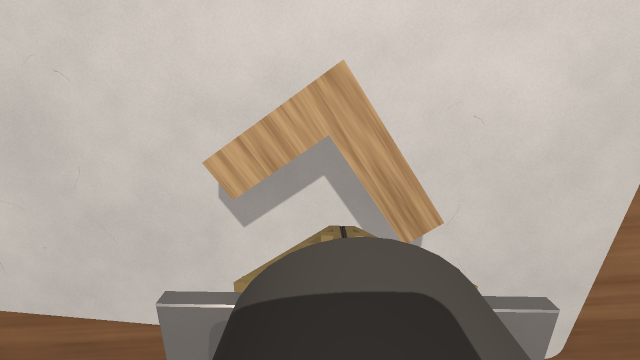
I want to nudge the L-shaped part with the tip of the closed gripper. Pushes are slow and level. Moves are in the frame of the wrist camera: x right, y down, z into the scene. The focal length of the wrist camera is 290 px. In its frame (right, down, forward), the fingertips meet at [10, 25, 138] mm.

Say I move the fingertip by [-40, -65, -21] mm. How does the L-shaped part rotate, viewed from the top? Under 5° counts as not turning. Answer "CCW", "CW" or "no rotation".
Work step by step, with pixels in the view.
The push goes from [341, 232] to [247, 80].
In the view, it goes mostly up.
The center of mass is at [333, 151].
The push's line passes left of the center of mass.
Pushing up, left of the center of mass, turns it clockwise.
Answer: CW
